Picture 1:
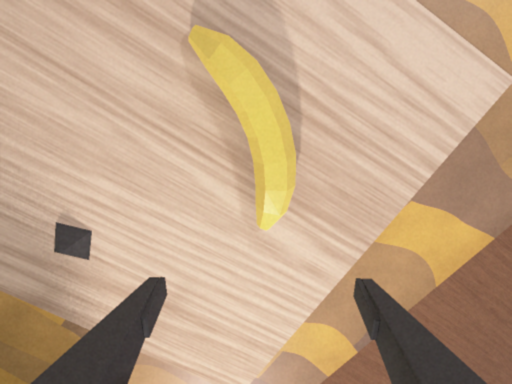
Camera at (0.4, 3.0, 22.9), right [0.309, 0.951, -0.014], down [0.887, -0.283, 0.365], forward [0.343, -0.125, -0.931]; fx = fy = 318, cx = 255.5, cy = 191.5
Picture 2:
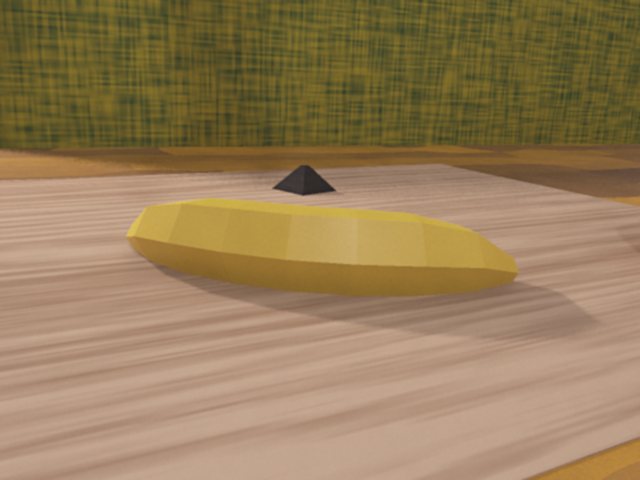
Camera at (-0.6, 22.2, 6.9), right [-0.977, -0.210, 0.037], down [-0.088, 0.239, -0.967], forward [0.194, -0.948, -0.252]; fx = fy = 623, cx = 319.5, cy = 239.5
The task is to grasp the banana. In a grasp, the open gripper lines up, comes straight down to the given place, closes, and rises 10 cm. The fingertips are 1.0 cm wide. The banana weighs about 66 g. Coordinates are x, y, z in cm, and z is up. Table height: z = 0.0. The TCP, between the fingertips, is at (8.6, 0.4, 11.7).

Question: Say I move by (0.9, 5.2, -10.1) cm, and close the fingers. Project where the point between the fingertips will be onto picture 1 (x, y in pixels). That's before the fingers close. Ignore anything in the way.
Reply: (333, 187)

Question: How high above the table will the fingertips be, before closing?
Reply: 1.6 cm

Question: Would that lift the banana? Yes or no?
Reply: No

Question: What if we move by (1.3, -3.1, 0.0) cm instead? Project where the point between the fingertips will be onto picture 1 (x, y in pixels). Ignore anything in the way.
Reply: (204, 325)

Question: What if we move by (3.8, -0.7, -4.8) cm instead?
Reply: (267, 287)

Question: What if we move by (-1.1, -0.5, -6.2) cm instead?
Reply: (247, 207)
